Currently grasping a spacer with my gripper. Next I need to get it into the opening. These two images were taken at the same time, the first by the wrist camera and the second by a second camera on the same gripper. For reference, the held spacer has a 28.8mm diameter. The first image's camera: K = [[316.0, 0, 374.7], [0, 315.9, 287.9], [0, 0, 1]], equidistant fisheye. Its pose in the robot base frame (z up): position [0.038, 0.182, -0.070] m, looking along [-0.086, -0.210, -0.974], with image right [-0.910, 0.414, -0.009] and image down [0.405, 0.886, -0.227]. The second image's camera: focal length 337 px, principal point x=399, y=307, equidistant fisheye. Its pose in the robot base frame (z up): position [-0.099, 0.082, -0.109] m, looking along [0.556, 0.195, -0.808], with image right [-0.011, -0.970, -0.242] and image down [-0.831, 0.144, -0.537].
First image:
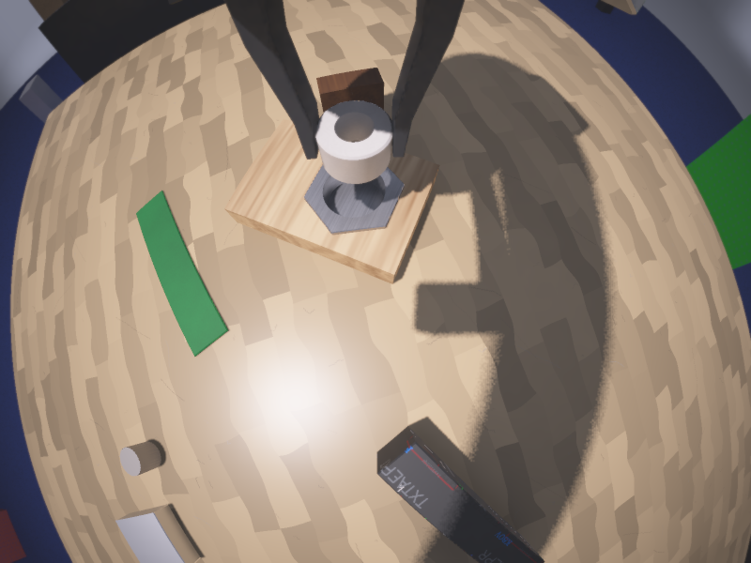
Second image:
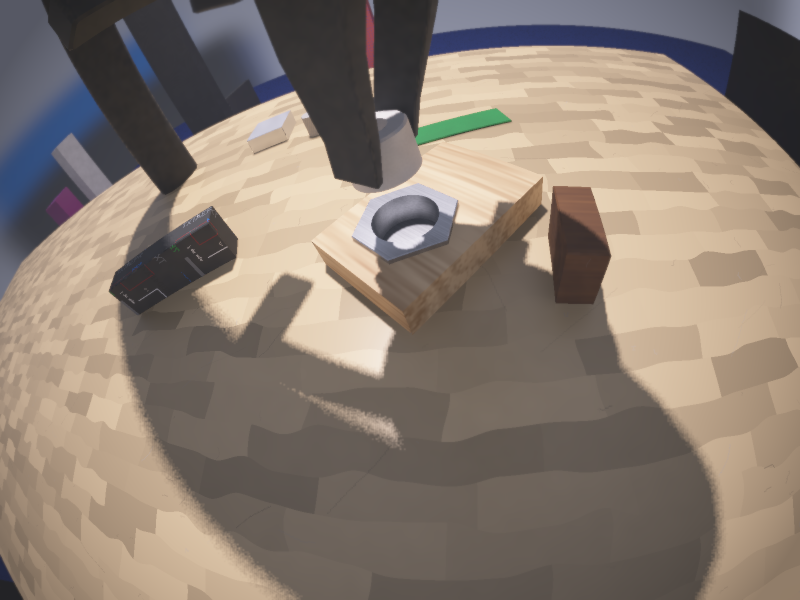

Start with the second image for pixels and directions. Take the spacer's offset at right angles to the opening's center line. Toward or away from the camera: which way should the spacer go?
Away from the camera
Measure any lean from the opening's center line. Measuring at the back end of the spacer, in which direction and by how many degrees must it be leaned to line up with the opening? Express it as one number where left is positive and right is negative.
-5°
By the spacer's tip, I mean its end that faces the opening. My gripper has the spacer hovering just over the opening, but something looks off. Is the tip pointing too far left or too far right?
Too far right.
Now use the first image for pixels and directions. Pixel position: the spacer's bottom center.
x=355, y=154
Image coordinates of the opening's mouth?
x=353, y=189
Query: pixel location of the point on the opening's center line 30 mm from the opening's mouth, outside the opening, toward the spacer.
x=348, y=152
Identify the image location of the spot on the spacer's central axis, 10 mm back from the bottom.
x=355, y=140
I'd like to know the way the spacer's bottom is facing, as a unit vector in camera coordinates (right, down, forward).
[-0.02, 0.15, 0.99]
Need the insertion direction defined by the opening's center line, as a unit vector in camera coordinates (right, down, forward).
[0.01, 0.23, 0.97]
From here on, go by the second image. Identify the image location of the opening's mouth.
x=404, y=216
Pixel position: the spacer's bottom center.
x=386, y=169
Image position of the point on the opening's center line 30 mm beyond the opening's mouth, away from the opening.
x=386, y=161
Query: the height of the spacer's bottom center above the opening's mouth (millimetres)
28.1
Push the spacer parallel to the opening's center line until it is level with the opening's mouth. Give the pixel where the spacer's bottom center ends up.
x=403, y=221
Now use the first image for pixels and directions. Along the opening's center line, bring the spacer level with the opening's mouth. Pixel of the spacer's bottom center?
x=359, y=188
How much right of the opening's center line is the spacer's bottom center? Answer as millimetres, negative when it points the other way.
2.8
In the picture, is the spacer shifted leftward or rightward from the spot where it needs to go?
It's shifted rightward.
